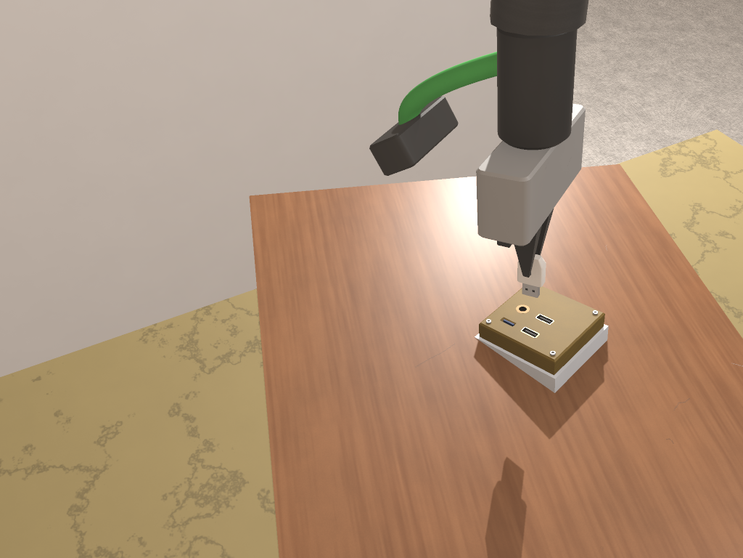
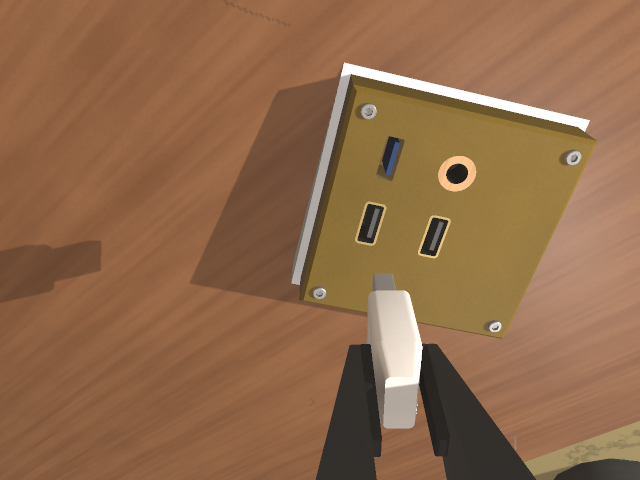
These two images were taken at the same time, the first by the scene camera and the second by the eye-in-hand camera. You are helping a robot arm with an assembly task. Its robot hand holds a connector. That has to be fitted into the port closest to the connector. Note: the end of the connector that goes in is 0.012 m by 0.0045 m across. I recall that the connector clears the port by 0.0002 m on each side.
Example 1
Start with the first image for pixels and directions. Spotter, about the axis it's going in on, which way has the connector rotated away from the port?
Counterclockwise

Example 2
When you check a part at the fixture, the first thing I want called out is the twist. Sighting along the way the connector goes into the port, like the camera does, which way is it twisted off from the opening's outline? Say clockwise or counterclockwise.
counterclockwise
